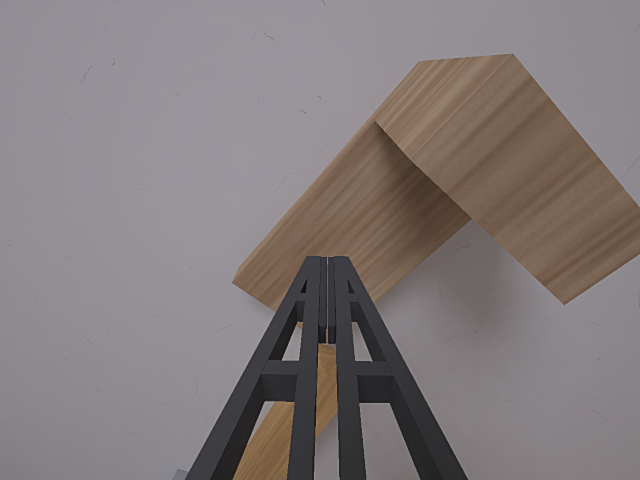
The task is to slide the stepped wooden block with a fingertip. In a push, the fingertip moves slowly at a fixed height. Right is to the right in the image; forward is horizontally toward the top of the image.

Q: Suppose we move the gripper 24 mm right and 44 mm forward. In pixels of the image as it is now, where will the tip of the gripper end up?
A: (430, 106)

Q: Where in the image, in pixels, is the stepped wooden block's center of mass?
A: (412, 201)

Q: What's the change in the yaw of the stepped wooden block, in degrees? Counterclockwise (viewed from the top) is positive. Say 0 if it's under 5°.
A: -17

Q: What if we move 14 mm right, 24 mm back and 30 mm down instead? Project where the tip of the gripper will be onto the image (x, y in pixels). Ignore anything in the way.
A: (361, 279)

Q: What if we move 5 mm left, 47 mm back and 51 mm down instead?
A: (316, 294)

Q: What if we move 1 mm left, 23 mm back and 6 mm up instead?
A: (324, 338)

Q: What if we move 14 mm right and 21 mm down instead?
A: (367, 233)

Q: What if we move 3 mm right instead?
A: (339, 264)

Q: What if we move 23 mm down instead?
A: (327, 231)

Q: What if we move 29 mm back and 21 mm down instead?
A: (326, 302)

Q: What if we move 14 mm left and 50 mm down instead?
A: (294, 205)
